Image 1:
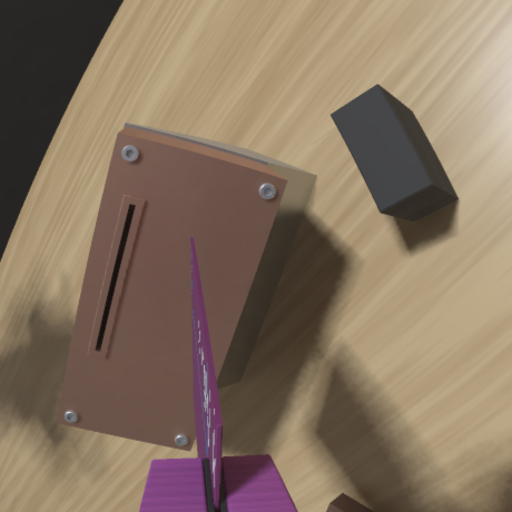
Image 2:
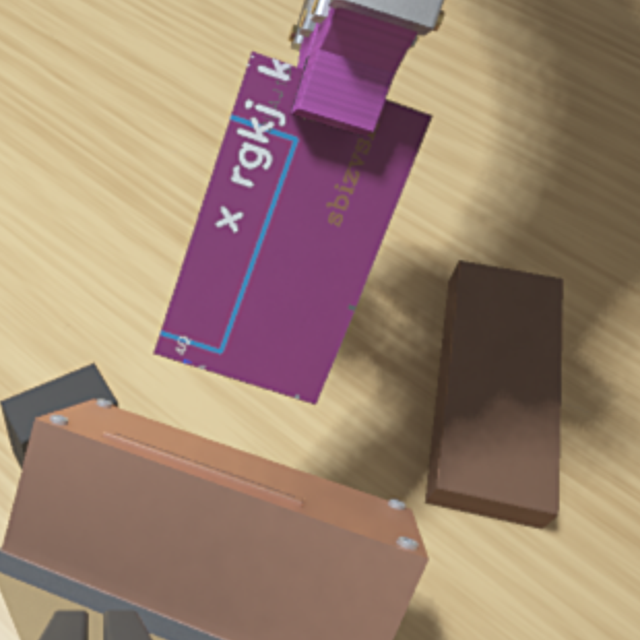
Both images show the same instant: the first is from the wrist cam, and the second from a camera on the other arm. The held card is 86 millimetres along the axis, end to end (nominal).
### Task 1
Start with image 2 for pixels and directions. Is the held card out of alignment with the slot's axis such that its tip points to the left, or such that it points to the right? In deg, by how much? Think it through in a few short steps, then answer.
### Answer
Tip at [235, 379]
50 mm back along its center line: [294, 216]
If it were straight, that would be at [291, 215]
The difference has a component of 4.1 px to the right
At about 3.46 px/mm, that's 4.1 / 3.46 = 1.2 mm
Its rear end leans asin(1.2 / 50) = 1° that way, so its tip points to the left
Answer: left, 1 degree

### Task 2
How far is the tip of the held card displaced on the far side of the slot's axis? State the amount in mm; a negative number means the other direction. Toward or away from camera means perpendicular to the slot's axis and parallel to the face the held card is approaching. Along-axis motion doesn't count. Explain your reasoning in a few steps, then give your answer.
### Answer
Image 2: tip at [235, 379], slot at [202, 464]
Image 1: tip at [193, 323], slot at [113, 281]
Let g be the gap along the axis, d the offset away from image 2's camera, and s the offset to the right in image 2
s ≈ 1.1 mm
In image 2 it looks 28.0 mm out along the axis: 0.97 g + 0.22 d = 28.0
In image 1 it looks 26.5 mm across the axis (right is positive): 0.99 d + 0.13 s = 26.5
Solving: g = 22.8 mm, d = 26.6 mm
Answer: 26.6

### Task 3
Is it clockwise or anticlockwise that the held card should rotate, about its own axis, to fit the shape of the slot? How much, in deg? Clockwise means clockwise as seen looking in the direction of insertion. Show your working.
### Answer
Across its tip, its midline runs from [157, 355] to [311, 404]
Matched to the slot, that would run from [159, 353] to [314, 407]
So it's rolled about 17° anticlockwise
Answer: clockwise, 17 degrees
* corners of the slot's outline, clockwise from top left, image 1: [129, 204], [135, 206], [100, 351], [95, 349]
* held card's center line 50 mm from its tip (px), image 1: [203, 423]
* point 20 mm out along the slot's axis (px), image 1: [107, 304]
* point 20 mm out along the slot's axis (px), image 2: [225, 398]
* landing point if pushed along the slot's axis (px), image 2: [212, 447]
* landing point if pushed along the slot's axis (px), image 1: [190, 295]
